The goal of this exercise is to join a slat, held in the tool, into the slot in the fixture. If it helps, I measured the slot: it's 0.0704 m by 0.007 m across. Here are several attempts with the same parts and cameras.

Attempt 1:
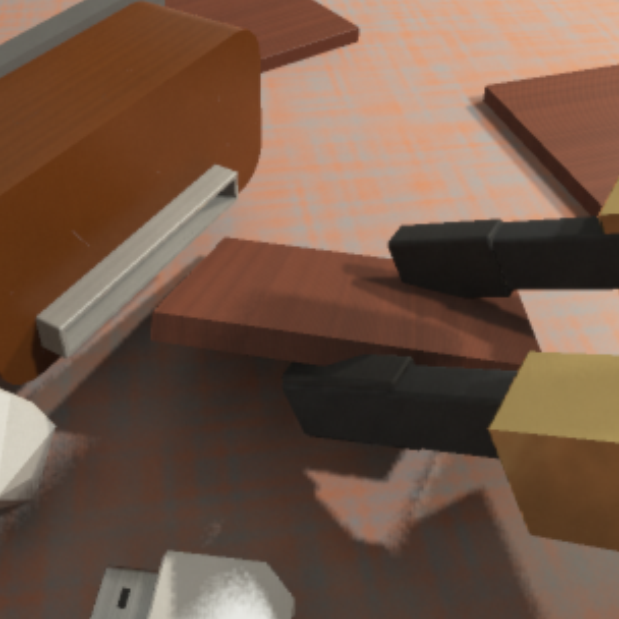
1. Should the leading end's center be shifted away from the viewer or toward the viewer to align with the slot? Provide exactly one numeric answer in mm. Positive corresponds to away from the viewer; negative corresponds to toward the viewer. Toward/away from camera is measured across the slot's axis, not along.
1.8
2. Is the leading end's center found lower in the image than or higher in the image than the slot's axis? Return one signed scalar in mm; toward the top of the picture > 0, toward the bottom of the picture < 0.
-2.3
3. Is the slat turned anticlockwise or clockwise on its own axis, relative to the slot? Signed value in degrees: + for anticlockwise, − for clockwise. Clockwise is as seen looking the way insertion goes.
-26
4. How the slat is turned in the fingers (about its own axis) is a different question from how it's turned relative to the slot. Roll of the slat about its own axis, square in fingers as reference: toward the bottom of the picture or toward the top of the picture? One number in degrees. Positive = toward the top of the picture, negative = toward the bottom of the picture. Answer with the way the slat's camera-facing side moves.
26

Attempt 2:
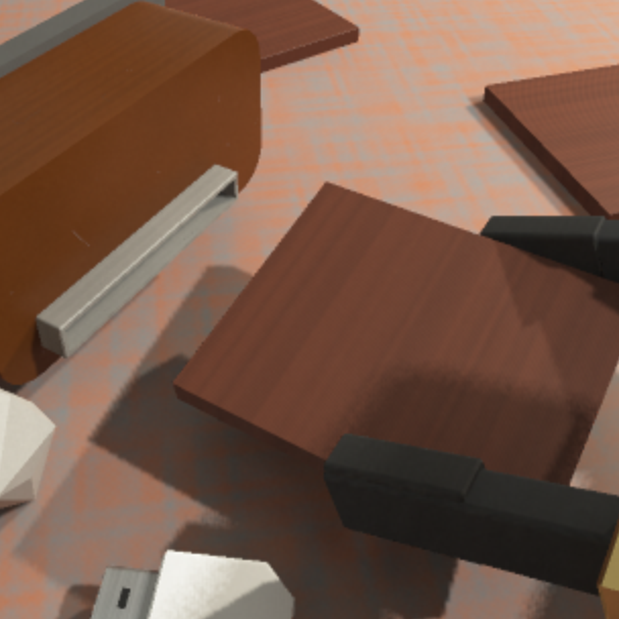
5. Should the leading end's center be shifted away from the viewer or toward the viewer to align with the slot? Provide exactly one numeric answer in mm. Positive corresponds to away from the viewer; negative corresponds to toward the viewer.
2.4
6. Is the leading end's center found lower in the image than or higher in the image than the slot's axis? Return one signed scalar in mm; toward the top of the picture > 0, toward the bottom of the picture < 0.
3.9
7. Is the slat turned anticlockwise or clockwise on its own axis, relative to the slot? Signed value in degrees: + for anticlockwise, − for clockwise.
10
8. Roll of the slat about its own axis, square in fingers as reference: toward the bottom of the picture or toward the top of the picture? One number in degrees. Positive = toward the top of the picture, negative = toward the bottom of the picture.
-10

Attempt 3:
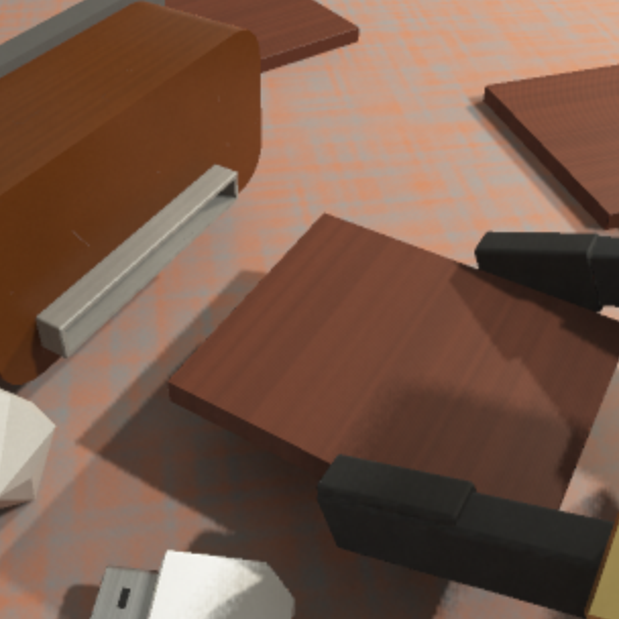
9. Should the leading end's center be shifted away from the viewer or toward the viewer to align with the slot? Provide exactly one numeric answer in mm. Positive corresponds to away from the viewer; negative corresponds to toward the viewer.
0.0
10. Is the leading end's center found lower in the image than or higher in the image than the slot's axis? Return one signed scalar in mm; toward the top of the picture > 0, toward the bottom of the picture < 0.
0.0
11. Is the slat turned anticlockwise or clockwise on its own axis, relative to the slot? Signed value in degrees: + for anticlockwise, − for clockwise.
0
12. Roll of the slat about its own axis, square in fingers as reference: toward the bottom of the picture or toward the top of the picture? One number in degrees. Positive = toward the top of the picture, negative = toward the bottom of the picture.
0

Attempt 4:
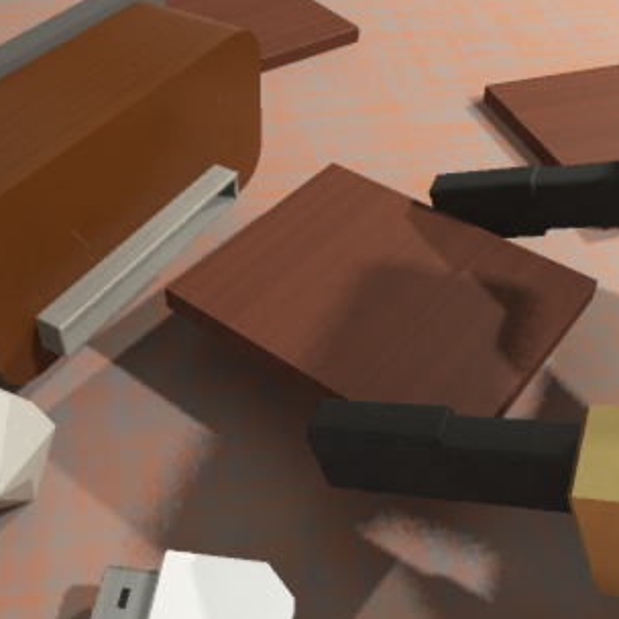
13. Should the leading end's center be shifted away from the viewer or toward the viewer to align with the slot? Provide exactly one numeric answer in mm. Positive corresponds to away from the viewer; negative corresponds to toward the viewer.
-17.3
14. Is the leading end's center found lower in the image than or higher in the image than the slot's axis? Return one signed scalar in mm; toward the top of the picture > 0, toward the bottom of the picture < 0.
16.7
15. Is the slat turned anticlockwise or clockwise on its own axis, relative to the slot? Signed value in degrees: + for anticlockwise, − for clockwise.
0
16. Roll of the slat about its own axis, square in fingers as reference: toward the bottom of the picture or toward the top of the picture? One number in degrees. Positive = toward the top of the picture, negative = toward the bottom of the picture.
0

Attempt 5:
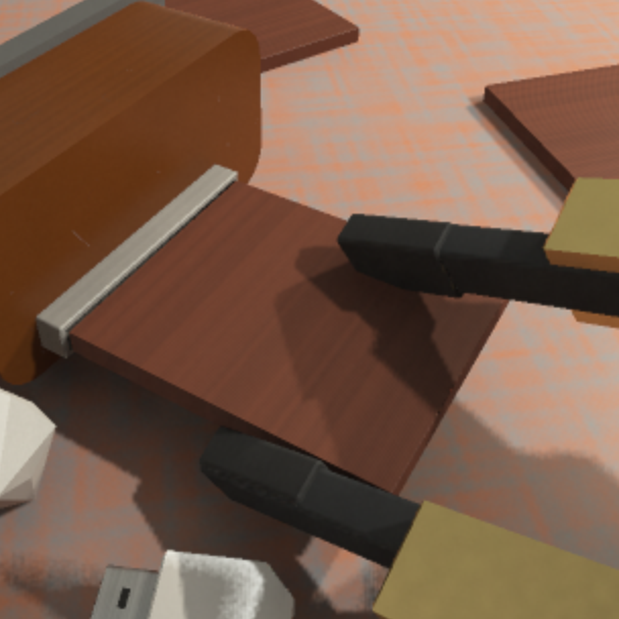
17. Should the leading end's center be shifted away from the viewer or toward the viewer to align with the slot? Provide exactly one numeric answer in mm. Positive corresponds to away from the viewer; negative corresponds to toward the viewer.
0.1
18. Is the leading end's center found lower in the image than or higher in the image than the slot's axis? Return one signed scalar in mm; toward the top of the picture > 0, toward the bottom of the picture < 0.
0.0
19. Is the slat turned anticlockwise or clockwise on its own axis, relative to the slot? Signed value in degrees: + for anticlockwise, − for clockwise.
0
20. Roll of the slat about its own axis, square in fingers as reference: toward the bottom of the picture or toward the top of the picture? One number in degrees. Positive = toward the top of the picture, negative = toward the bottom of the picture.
18

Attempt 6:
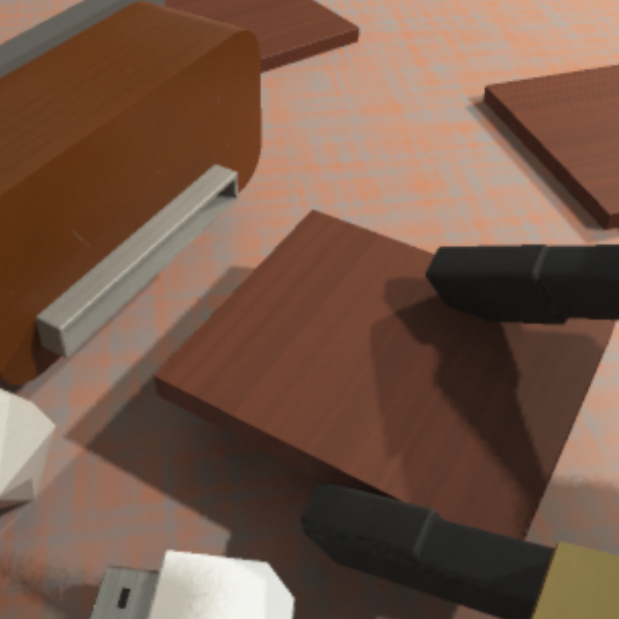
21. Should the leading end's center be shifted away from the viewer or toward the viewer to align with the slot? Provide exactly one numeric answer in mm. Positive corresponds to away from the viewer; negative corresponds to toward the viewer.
0.0
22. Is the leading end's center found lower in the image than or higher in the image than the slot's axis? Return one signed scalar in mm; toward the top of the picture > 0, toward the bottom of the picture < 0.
-0.2
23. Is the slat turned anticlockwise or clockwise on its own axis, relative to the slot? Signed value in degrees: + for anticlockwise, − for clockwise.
0
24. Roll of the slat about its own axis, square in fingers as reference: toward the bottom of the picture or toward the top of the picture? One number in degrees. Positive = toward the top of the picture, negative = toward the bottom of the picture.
15

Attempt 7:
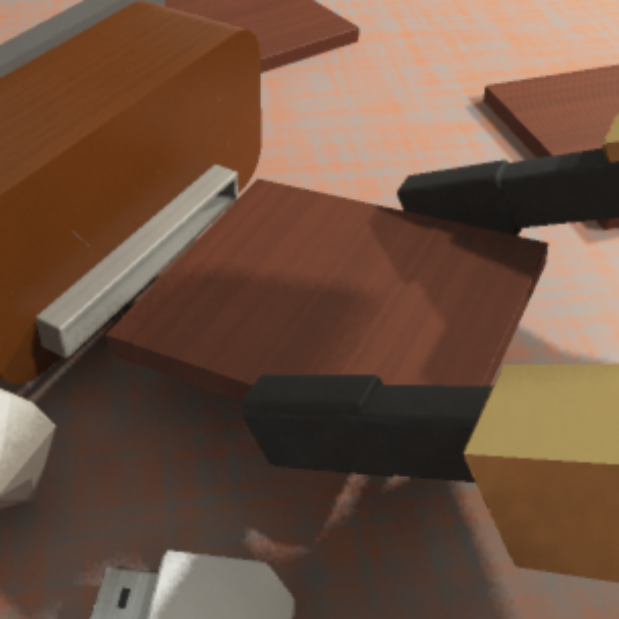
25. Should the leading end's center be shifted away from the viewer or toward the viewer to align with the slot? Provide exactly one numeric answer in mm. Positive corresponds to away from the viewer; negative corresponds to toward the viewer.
-1.4
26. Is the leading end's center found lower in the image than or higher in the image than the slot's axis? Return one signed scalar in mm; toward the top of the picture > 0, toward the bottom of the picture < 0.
2.9
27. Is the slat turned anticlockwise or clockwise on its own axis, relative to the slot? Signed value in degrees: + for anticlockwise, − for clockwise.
0
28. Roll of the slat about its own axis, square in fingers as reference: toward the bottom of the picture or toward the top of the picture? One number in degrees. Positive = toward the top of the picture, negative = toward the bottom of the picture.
0

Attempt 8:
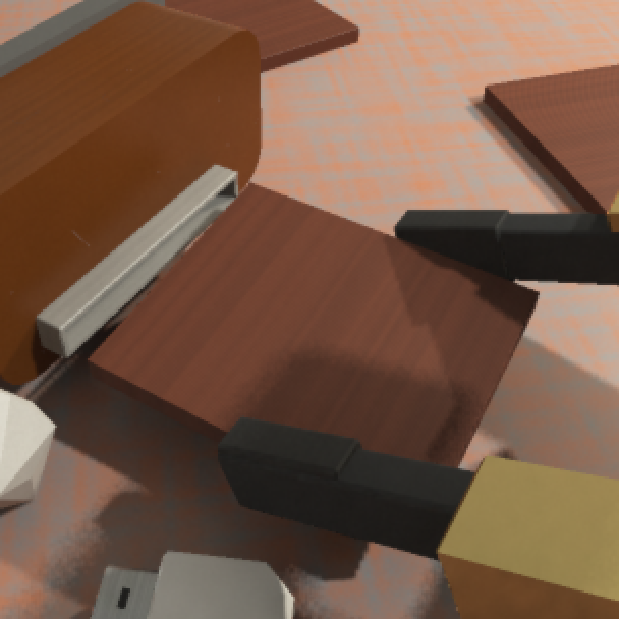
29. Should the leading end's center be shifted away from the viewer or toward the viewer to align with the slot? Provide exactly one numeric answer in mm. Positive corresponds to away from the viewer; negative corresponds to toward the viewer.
2.7
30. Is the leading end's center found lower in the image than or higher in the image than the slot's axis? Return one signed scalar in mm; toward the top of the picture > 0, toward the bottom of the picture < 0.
-1.5
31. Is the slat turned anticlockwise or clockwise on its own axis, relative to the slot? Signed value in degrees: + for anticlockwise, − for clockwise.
5
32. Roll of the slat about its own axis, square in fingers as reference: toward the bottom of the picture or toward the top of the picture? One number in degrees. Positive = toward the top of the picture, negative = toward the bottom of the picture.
-5
